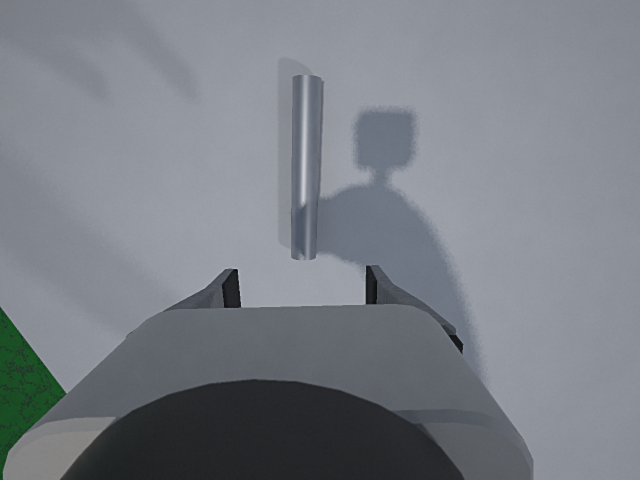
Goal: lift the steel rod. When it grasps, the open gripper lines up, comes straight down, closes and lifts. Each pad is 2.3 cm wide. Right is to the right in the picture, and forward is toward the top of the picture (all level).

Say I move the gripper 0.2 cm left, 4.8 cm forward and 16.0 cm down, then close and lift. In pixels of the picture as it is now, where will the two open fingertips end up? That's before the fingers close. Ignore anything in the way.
[274, 177] and [341, 175]

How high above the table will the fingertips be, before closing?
0.9 cm

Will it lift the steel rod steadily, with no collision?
Yes.

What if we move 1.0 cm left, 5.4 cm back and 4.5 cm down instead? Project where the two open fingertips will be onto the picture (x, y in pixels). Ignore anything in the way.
[245, 334] and [339, 332]

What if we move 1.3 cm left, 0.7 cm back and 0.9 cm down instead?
[220, 294] and [338, 291]

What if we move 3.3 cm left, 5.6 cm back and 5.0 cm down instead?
[215, 333] and [307, 330]

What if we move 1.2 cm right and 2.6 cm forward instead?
[261, 240] and [391, 237]

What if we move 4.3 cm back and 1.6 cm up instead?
[238, 379] and [367, 376]

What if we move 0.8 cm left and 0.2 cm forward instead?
[223, 284] and [349, 281]

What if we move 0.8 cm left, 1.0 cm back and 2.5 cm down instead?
[238, 288] and [346, 285]

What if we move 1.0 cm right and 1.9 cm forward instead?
[256, 254] and [386, 251]
